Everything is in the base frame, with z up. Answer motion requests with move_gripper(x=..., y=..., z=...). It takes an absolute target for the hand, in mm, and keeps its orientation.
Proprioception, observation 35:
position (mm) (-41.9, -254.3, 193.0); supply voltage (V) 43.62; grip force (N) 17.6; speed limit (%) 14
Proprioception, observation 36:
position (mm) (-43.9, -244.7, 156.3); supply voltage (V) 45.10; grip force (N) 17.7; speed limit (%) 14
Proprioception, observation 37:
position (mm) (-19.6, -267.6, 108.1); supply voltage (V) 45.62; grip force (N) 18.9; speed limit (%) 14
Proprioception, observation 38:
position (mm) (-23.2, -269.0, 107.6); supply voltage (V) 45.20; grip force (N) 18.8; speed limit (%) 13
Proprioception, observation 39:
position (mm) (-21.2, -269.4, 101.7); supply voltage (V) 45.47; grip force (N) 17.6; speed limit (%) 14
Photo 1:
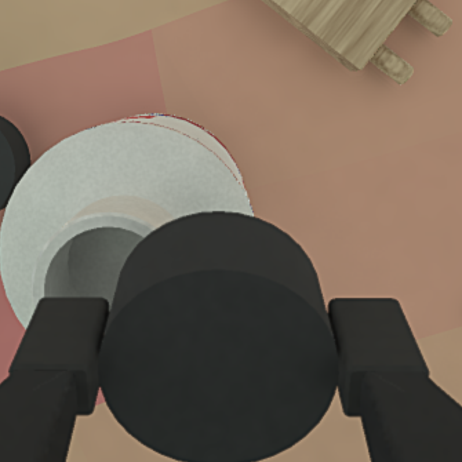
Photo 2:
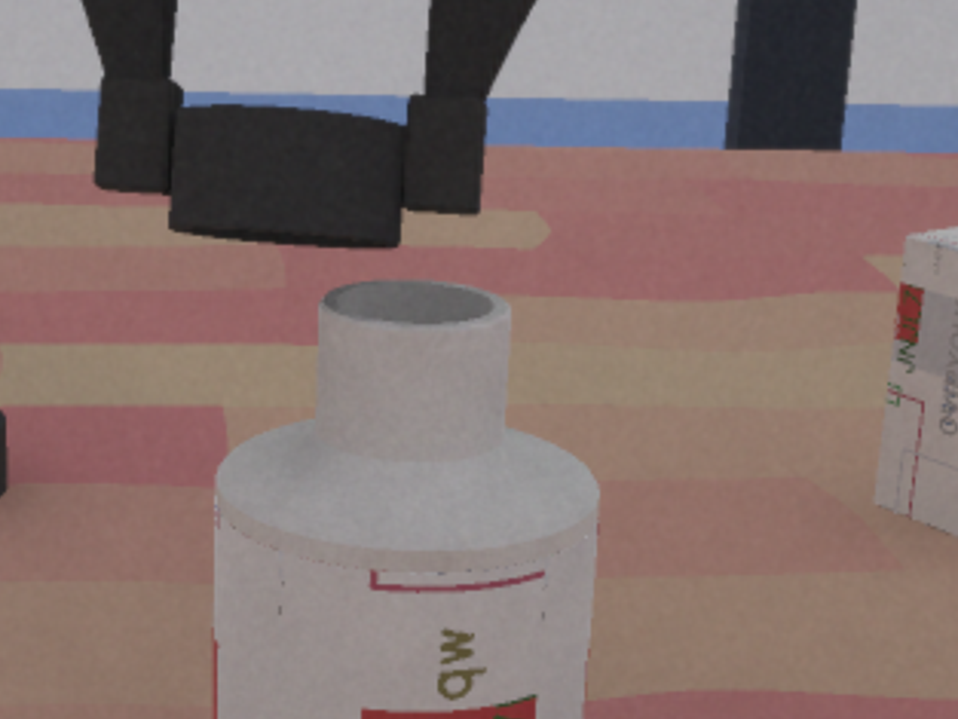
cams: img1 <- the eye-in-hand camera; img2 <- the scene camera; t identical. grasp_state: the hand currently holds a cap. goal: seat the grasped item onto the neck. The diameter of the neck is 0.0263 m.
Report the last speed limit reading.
14%

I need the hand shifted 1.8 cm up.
move_gripper(x=-21.2, y=-269.4, z=119.7)

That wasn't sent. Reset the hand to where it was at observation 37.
move_gripper(x=-19.6, y=-267.6, z=108.1)
